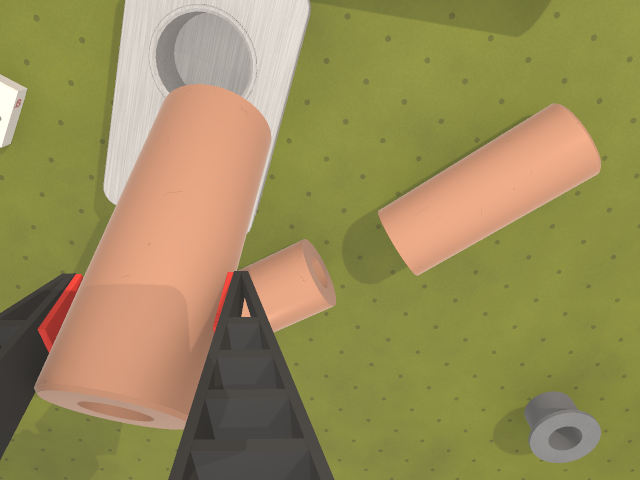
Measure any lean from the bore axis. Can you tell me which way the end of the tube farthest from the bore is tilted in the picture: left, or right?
Left
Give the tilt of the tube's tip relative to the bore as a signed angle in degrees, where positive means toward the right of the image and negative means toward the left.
+8°
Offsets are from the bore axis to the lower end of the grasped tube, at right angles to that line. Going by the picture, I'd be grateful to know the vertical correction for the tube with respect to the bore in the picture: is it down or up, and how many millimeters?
Up, 14.4 mm
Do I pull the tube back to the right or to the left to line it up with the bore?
left
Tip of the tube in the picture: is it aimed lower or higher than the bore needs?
higher
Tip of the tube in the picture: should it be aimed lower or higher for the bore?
lower
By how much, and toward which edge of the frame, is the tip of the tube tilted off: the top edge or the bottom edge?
33° toward the top edge
